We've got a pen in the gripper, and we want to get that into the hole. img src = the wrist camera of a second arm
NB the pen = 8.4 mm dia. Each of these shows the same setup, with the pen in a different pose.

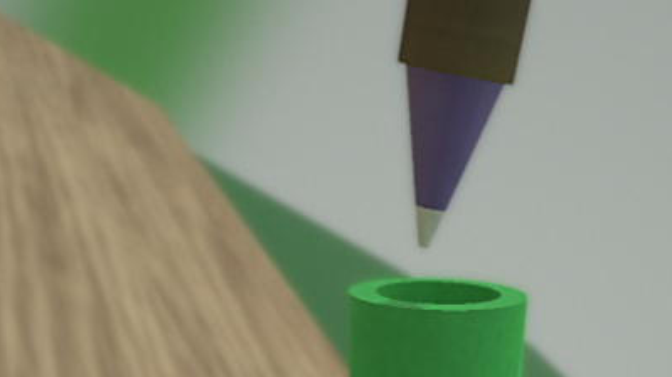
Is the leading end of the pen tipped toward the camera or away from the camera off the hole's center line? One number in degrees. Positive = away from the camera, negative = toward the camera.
+4
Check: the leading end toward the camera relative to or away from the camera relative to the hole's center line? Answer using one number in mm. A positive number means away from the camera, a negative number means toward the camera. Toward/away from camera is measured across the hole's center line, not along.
-1.1
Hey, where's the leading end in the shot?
[423, 247]

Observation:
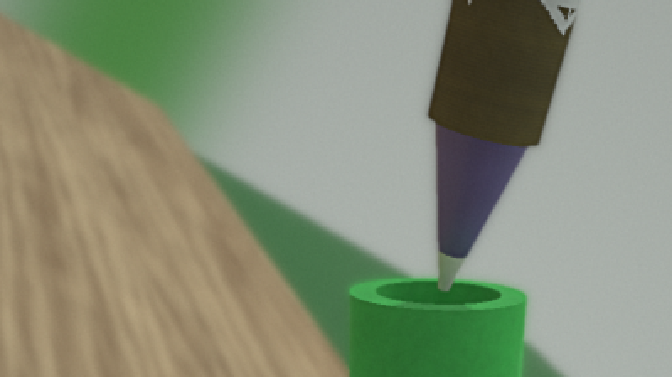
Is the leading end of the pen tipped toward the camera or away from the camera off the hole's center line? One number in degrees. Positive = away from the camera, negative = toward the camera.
+9
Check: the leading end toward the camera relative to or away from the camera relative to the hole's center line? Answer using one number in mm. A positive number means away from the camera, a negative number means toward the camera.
-0.1
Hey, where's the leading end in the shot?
[443, 289]

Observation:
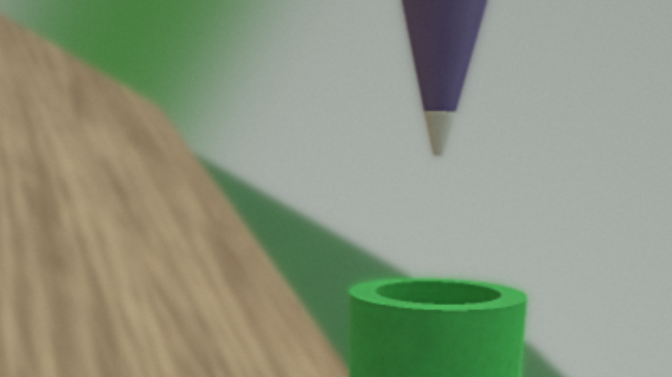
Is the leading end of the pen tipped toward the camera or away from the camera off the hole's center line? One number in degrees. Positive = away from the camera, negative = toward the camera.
0
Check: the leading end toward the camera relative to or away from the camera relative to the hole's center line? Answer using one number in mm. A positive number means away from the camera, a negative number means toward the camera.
-0.4
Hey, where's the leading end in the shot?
[438, 156]
